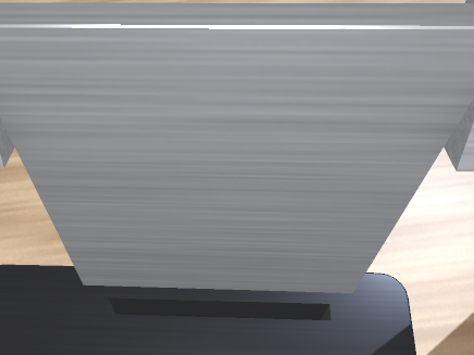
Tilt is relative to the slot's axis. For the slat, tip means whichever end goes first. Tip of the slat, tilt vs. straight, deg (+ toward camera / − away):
2.1°

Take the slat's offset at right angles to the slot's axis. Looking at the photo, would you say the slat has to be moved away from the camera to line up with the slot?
Yes
